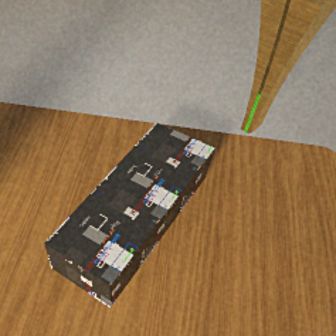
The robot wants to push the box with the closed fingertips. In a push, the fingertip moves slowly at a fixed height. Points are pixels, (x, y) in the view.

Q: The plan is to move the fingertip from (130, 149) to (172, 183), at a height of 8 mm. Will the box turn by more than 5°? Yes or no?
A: Yes
